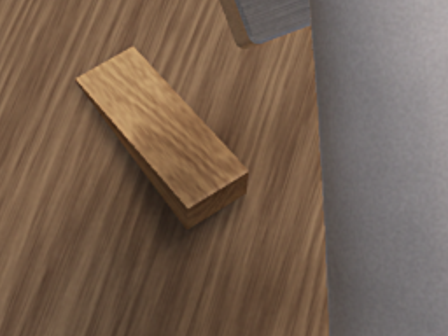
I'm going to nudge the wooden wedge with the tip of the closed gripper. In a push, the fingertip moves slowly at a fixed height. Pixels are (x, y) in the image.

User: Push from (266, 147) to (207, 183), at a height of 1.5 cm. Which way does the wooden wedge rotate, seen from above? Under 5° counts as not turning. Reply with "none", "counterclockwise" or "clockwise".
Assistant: clockwise
